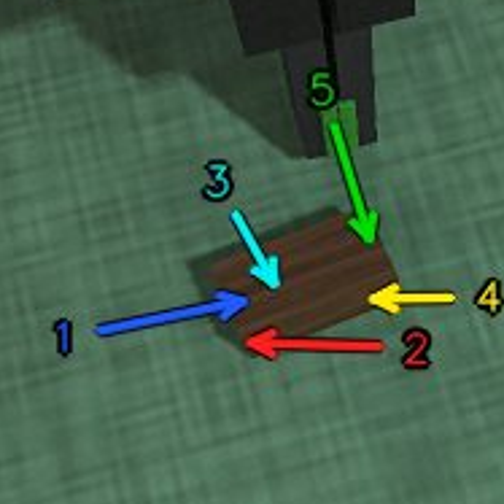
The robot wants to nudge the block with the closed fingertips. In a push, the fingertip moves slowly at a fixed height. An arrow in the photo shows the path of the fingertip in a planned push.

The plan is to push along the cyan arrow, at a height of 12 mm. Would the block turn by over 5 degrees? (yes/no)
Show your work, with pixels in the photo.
The push goes from (235, 214) to (274, 283).
In the photo, it goes mostly down.
The center of mass is at (307, 283). Projected to the push's height, it's at (306, 278).
The push's line passes left of the center of mass.
Pushing down, left of the center of mass, turns it counterclockwise.
Answer: yes
